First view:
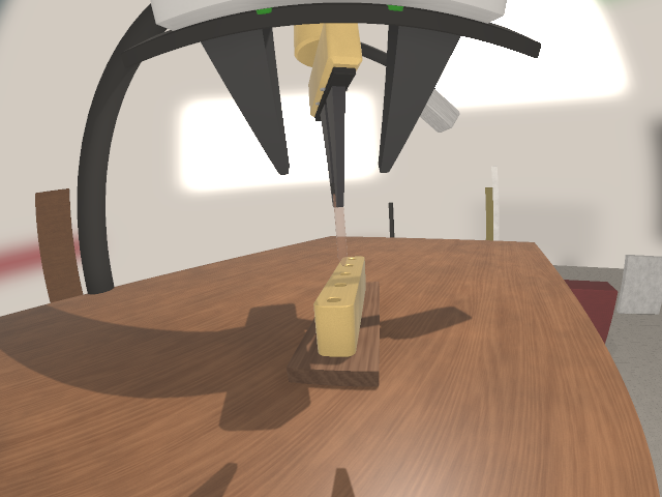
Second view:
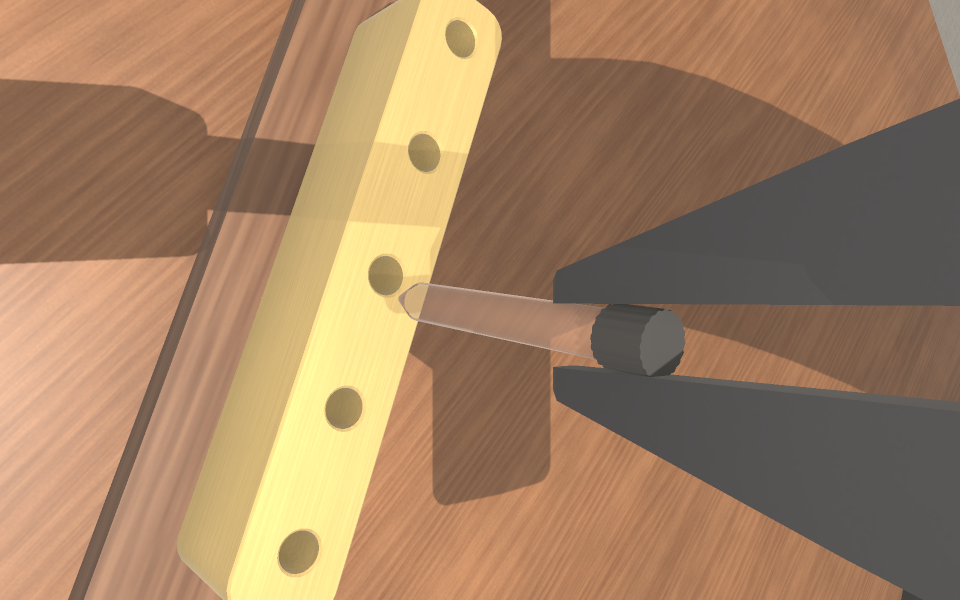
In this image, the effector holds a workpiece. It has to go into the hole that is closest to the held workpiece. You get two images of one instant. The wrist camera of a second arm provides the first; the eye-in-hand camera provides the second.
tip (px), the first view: [343, 265]
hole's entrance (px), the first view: [345, 274]
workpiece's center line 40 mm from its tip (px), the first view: [339, 220]
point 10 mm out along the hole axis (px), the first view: [344, 262]
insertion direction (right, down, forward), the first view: [0.06, 0.99, 0.16]
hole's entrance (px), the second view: [387, 275]
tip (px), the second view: [402, 298]
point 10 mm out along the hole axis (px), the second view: [410, 274]
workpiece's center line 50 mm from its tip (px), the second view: [553, 325]
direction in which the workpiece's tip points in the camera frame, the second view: [-0.61, -0.09, 0.78]
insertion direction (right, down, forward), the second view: [-0.61, 0.00, 0.79]
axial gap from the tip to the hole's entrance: 6 mm
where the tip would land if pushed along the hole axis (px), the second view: [388, 298]
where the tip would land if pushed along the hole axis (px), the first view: [343, 272]
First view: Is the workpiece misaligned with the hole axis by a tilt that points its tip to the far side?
no
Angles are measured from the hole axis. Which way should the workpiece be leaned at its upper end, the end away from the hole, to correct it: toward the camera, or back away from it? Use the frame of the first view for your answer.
Toward the camera
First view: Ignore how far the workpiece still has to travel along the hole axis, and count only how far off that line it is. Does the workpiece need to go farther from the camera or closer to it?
Closer to the camera, by 5 mm.
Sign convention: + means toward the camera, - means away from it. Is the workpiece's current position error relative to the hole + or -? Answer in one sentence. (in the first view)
The error is -.
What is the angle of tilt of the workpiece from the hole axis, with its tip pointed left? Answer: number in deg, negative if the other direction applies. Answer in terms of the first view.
-1.3
